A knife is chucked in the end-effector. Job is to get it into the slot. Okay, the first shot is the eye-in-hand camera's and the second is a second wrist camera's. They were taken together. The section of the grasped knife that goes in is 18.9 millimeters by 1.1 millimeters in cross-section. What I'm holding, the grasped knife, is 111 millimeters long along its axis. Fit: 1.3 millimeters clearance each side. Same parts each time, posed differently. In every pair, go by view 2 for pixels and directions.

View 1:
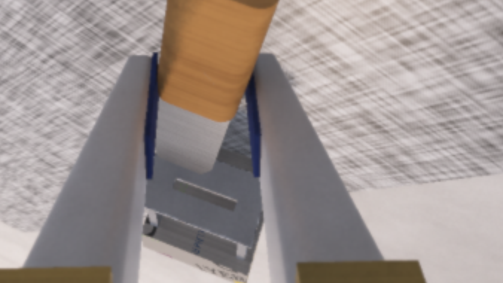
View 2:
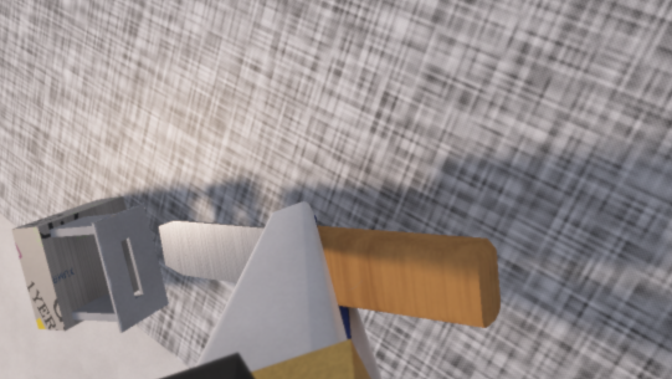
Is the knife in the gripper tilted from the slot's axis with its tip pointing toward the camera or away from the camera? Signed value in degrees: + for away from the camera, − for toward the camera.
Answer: -2

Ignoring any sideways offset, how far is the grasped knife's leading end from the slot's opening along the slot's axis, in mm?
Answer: 18.5 mm

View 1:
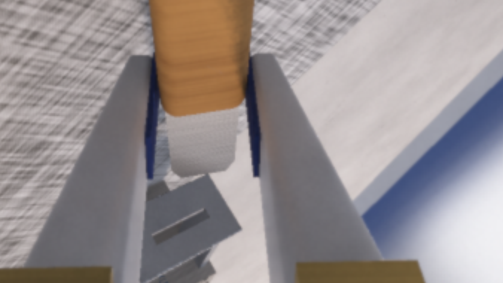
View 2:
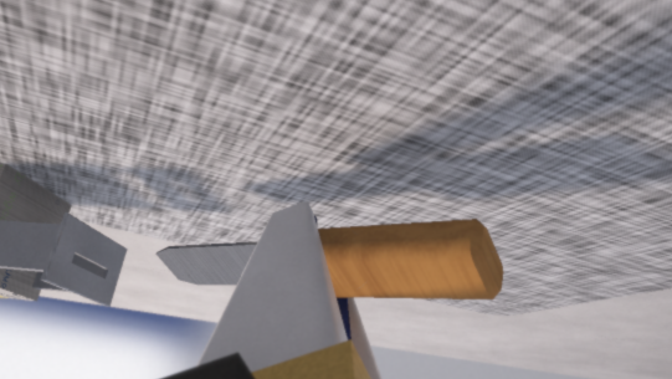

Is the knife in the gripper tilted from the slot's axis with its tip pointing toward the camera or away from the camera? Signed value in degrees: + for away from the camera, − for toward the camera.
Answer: 20

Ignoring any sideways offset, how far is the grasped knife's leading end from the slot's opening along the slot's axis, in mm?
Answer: 29.4 mm
